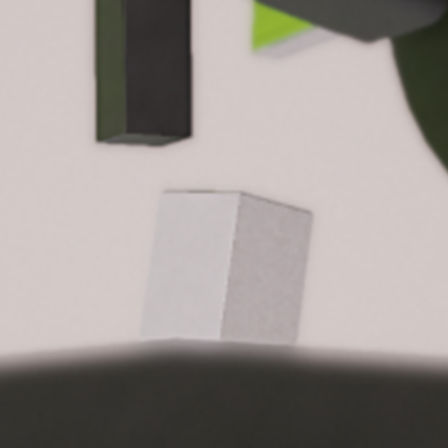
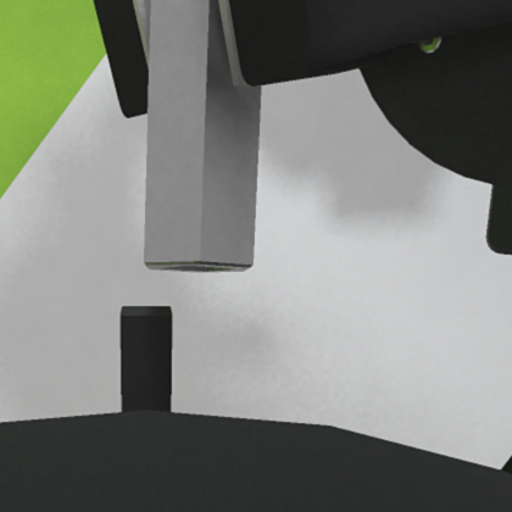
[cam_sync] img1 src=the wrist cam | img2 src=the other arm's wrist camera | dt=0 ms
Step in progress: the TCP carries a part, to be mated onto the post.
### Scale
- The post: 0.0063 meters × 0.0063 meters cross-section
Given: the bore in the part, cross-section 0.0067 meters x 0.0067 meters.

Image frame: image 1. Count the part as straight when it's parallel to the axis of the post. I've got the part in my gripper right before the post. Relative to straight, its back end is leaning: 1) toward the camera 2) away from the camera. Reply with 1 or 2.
1

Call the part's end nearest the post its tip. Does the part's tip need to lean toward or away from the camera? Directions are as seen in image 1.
It needs to lean toward the camera.

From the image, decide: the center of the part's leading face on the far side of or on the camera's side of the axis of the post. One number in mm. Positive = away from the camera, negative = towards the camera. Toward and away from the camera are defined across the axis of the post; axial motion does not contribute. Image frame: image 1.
-2.7

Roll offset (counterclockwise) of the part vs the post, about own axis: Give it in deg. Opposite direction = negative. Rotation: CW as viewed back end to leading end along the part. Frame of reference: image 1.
+27

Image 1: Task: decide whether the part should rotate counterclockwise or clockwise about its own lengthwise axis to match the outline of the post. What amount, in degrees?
clockwise, 27°

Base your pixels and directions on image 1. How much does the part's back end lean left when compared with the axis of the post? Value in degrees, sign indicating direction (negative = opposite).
+9

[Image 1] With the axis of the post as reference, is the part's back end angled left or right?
left

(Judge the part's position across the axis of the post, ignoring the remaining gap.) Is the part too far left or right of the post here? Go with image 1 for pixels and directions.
right

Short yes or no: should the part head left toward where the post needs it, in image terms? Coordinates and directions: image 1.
Yes
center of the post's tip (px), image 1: (143, 141)
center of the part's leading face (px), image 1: (234, 208)
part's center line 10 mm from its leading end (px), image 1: (217, 334)
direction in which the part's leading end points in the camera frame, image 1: [0.15, -0.98, 0.16]
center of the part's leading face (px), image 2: (197, 268)
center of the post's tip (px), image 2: (146, 310)
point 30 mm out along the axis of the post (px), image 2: (146, 41)
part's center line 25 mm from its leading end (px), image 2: (205, 37)
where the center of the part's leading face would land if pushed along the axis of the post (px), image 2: (195, 319)
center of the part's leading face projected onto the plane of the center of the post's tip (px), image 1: (233, 134)
